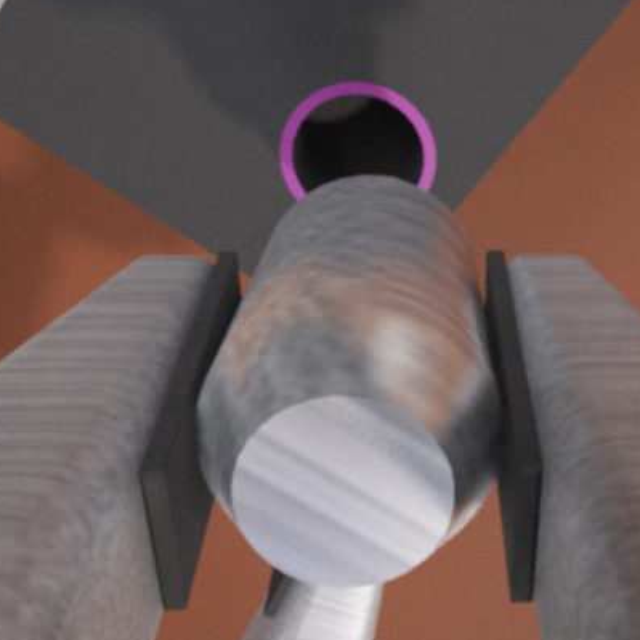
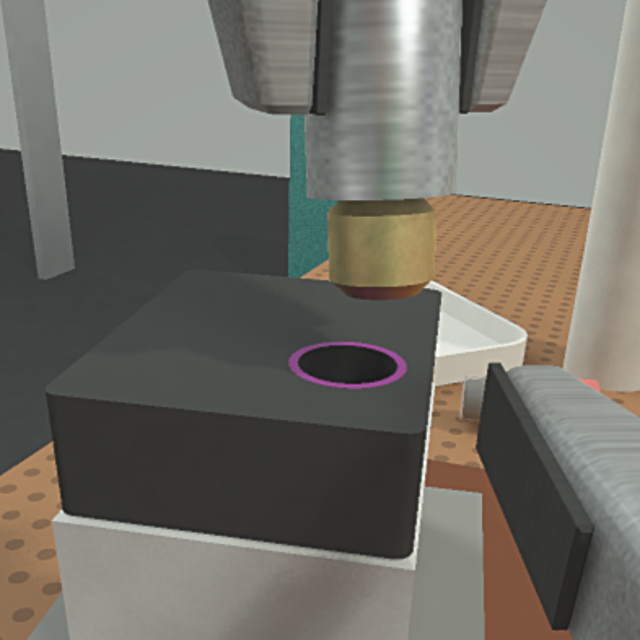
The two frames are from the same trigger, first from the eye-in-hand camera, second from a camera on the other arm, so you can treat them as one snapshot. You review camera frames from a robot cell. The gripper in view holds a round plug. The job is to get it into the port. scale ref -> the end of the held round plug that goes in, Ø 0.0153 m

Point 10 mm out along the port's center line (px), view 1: (353, 190)
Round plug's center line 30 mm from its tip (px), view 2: (380, 70)
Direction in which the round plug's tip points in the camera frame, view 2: [0.03, 0.94, 0.33]
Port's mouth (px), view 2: (347, 363)
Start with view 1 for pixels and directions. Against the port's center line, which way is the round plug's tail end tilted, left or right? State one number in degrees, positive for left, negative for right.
1
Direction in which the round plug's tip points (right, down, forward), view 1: [-0.05, -0.37, 0.93]
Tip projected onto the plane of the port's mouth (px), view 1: (380, 193)
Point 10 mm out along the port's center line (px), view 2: (350, 302)
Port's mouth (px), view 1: (358, 158)
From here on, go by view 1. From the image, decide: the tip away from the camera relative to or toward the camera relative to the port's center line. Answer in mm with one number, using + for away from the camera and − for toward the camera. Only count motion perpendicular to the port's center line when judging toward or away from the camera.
4
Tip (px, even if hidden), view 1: (376, 237)
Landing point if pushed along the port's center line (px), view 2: (376, 371)
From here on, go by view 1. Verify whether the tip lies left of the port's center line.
No
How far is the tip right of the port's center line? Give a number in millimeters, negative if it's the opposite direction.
3
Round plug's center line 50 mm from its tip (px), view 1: (347, 470)
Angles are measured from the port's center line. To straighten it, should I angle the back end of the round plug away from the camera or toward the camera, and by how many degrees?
Away from the camera, 8 degrees
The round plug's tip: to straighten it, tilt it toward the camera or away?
Toward, by 8°.
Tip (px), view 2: (381, 292)
